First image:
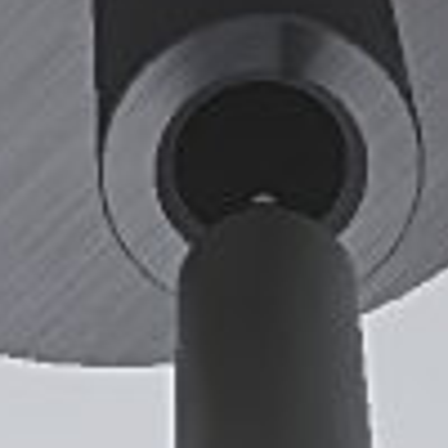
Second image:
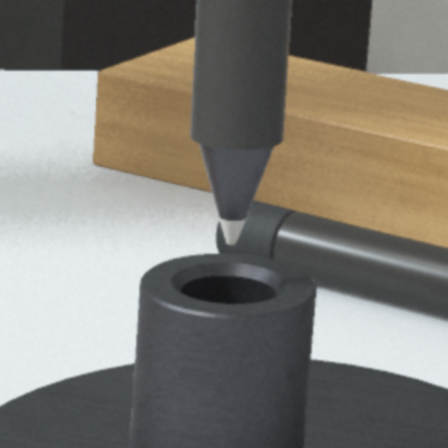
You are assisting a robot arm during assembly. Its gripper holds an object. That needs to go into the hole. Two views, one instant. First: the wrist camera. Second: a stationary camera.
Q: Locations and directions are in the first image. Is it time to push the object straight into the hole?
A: Yes. It's lined up and straight, so guide it straight in.
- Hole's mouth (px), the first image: (261, 170)
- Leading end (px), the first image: (263, 203)
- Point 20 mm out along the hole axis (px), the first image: (274, 275)
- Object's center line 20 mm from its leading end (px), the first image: (267, 312)
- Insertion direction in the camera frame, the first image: [-0.04, -0.52, 0.85]
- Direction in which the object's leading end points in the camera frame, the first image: [-0.01, -0.52, 0.85]
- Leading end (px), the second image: (231, 243)
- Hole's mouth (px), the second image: (229, 282)
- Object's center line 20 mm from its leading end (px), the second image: (238, 114)
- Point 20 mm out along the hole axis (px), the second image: (238, 156)
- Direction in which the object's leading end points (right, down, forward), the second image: [-0.10, 0.97, 0.21]
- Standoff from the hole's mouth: 6.3 mm
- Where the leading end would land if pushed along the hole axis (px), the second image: (228, 282)
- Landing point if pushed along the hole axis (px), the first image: (259, 171)
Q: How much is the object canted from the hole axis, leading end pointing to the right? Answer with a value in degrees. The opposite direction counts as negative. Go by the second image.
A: 1
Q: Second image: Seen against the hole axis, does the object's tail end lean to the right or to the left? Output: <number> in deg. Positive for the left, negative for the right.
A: 1
